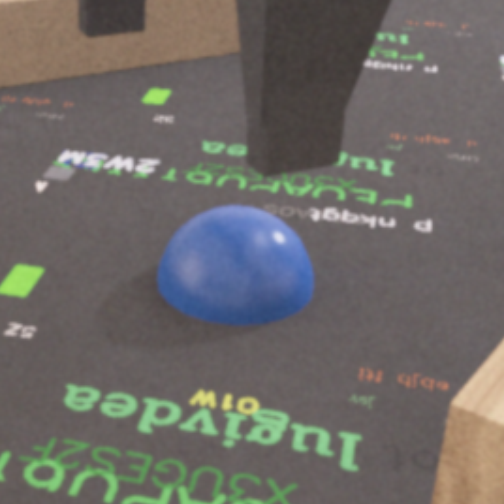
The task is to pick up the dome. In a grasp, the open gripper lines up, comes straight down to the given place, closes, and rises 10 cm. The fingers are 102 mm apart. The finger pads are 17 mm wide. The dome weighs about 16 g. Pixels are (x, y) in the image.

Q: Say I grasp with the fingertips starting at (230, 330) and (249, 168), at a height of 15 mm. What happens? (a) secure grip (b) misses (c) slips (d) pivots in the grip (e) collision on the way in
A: c
